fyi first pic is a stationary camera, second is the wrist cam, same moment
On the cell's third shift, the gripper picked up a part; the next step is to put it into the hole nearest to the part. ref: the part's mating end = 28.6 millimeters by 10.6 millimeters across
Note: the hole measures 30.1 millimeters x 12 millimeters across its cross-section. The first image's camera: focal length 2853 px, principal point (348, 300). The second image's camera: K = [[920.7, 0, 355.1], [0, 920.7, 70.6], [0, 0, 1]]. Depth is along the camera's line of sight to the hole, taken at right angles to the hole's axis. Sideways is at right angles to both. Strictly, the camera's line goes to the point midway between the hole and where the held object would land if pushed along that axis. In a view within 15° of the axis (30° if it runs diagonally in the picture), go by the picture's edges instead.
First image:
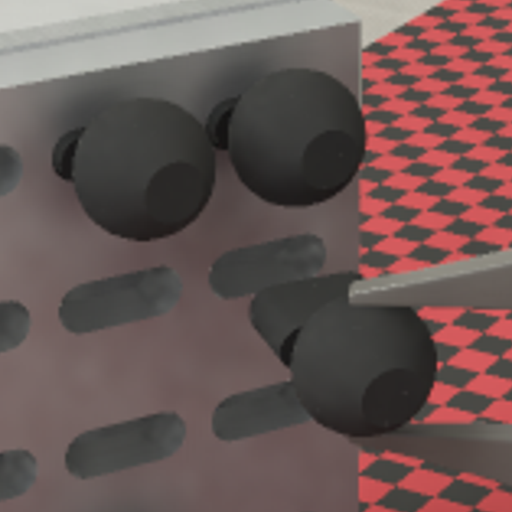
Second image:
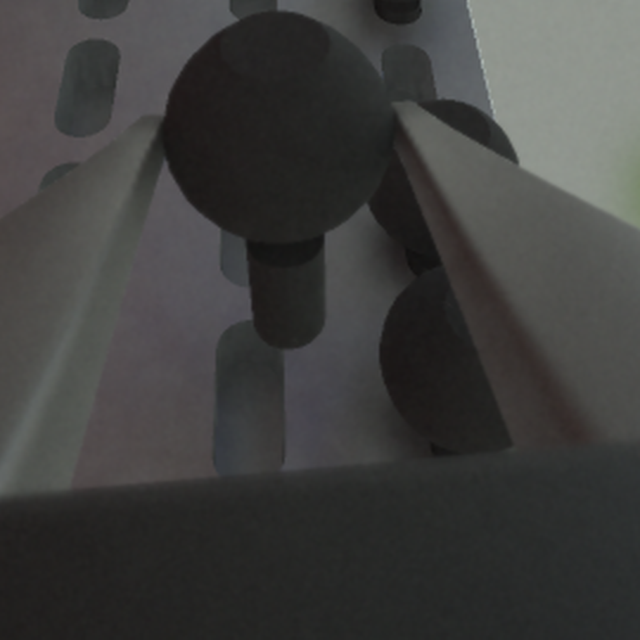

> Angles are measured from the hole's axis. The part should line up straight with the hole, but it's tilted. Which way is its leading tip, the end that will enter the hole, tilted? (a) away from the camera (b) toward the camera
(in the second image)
b
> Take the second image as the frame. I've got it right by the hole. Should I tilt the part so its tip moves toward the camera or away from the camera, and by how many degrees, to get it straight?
Tip away from the camera, 6°
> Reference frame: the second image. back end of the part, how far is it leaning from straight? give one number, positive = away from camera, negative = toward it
+6°
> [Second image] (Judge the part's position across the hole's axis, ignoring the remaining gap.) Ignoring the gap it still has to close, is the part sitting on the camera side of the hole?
No
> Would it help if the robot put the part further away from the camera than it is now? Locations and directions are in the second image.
No
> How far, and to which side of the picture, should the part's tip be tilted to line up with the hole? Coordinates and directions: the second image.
4° to the left
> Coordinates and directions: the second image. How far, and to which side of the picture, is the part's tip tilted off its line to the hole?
4° to the right
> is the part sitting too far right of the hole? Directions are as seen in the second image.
yes
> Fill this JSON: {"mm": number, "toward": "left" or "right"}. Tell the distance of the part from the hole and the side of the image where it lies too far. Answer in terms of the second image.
{"mm": 5.2, "toward": "right"}
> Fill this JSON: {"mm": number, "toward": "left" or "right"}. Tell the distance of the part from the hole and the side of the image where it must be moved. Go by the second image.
{"mm": 5.2, "toward": "left"}
